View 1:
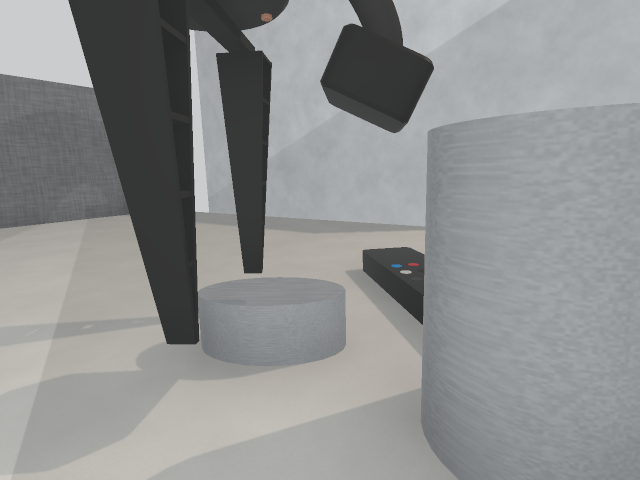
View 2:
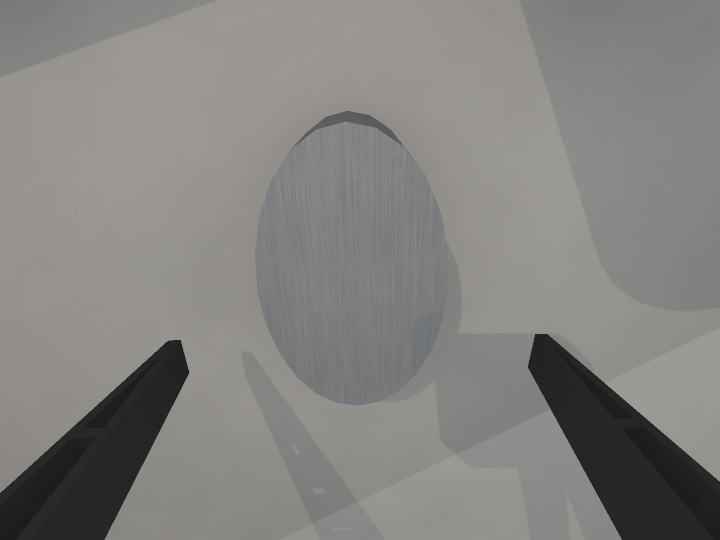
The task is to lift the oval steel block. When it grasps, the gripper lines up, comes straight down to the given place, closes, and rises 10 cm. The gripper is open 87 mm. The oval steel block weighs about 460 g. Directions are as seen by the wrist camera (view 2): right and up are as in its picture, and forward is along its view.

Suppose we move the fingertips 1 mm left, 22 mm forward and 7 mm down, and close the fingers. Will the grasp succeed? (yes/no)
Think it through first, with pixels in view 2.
Open fingertips: [215, 364] and [498, 359]
Their height above the table: 6 mm
Way in: clear.
The fingers overlap it by 20 mm from their tips.
They only catch its edge, so the first finger pushes it aside.
Answer: no

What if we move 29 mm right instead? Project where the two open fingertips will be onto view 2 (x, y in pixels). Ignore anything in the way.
[301, 356] and [646, 350]
